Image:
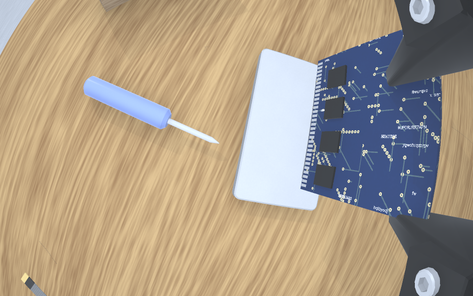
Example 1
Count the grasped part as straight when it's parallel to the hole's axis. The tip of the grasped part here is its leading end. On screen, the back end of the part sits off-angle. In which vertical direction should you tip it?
Up

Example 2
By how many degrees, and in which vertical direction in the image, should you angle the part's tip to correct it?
9° down

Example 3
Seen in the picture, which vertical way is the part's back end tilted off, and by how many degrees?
Down, 9°

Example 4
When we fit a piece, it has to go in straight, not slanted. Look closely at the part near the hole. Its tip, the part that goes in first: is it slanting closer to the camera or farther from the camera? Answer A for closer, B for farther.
A

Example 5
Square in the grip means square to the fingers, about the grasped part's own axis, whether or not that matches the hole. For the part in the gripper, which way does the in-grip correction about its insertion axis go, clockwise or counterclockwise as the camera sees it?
counterclockwise

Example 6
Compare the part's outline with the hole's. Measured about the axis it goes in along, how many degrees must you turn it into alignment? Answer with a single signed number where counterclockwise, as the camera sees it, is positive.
-2 degrees

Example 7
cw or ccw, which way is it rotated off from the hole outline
ccw

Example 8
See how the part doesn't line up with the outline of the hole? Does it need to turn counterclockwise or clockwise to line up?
clockwise

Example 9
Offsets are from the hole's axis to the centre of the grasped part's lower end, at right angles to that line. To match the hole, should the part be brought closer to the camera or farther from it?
Farther

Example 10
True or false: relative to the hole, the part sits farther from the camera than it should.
False

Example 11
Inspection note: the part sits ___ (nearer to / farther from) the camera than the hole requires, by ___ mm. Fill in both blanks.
Nearer to, 14.5 mm
